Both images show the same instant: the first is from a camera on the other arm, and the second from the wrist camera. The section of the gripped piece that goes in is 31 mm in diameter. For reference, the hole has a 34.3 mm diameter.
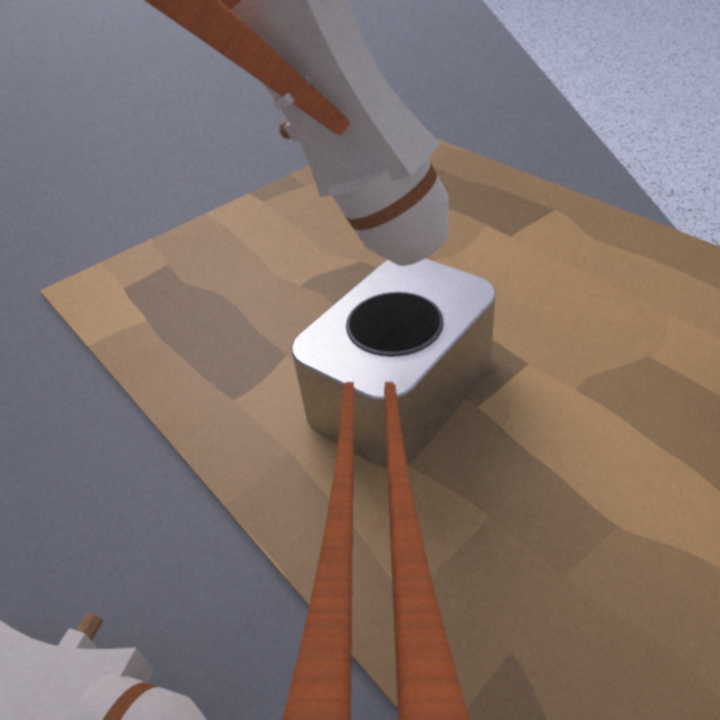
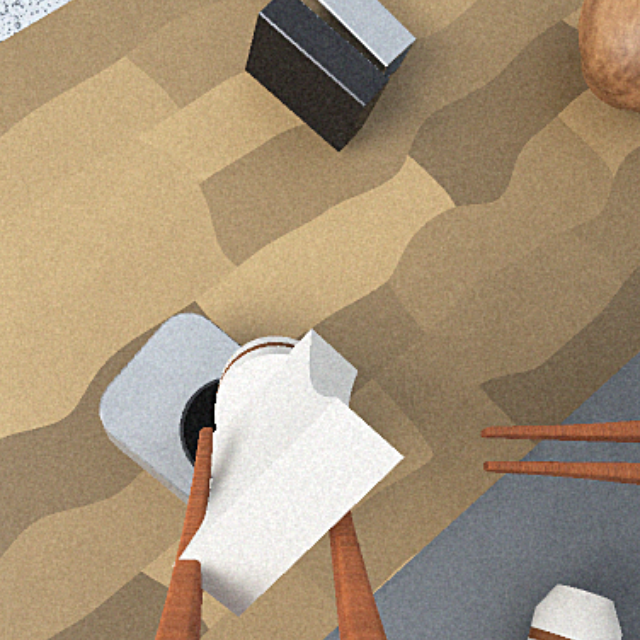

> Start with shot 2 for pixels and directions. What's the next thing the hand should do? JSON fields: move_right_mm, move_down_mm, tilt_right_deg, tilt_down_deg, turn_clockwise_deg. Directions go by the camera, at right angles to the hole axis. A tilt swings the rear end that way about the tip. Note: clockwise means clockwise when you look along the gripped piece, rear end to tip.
{"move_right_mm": -6.7, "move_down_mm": 10.3, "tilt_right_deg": 8, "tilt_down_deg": -26, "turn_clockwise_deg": 0}
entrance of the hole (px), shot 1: (394, 321)
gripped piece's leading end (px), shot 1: (420, 246)
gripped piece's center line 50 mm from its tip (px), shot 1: (339, 110)
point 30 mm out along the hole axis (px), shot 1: (389, 254)
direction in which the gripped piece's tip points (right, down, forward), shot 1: [0.52, 0.71, 0.48]
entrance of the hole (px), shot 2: (234, 429)
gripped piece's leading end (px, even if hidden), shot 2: (273, 380)
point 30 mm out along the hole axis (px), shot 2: (247, 418)
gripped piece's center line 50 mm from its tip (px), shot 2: (279, 439)
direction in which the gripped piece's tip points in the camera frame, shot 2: [0.00, -0.30, 0.95]
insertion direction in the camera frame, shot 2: [-0.16, 0.15, 0.98]
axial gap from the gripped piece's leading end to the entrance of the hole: 36.5 mm
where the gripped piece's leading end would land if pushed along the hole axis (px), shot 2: (254, 399)
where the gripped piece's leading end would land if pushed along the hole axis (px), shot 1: (423, 330)
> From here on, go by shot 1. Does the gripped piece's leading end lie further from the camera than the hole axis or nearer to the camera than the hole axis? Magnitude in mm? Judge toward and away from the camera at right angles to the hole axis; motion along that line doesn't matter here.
nearer, 6.2 mm
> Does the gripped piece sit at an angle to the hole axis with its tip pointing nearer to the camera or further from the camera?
nearer
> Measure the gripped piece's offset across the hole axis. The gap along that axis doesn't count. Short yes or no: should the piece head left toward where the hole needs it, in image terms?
Yes
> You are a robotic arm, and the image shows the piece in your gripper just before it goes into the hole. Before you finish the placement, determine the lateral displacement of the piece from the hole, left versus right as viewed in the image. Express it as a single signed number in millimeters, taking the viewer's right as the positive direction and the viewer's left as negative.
+10.6 mm
